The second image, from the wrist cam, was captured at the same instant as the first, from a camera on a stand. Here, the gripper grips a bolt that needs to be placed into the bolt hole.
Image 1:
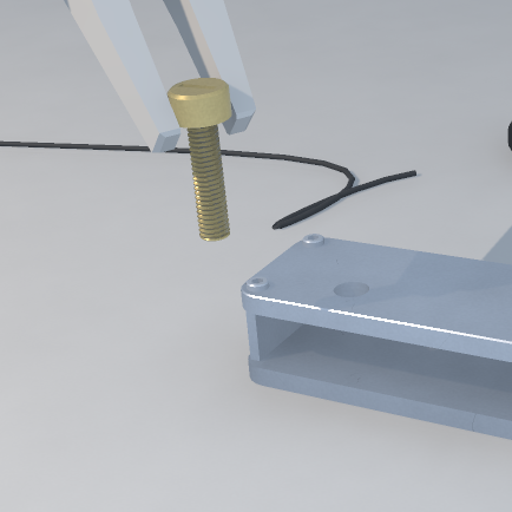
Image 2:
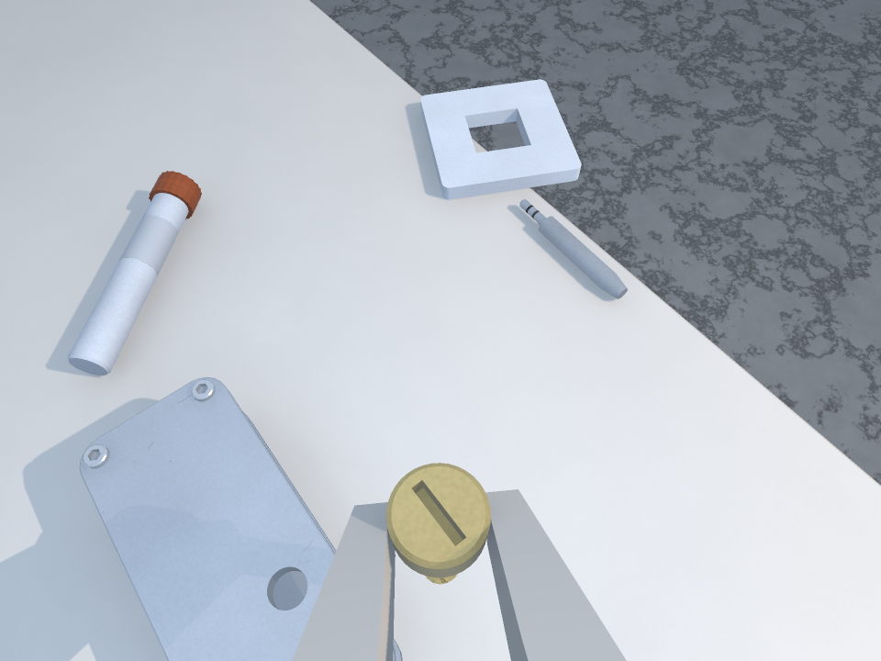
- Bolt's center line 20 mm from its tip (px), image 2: (439, 541)
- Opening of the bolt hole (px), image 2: (287, 588)
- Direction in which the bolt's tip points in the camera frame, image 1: [0.13, 0.89, 0.44]
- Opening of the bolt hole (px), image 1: (351, 289)
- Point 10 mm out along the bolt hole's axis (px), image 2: (276, 581)
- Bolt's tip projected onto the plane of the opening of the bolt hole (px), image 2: (442, 583)
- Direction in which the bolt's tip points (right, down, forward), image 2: [0.01, 0.52, 0.86]
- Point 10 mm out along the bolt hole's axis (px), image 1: (349, 255)
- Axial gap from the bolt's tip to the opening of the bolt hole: 25.1 mm
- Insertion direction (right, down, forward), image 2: [0.02, 0.52, 0.86]
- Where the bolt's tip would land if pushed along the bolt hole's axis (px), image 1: (224, 323)
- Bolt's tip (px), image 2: (440, 563)

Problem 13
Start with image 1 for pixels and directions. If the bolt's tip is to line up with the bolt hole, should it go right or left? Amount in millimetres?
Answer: 34.1 mm right

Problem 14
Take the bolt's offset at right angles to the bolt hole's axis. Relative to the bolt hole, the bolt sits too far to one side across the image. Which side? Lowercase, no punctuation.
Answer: left

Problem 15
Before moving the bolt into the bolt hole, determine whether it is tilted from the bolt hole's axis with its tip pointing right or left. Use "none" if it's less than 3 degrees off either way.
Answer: none
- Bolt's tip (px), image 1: (215, 235)

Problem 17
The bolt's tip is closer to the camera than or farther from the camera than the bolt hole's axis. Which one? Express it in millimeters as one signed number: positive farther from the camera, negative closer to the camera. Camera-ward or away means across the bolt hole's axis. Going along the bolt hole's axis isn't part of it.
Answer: -13.5

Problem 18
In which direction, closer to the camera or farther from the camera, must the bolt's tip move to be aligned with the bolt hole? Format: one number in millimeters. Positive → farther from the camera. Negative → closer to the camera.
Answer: +13.5
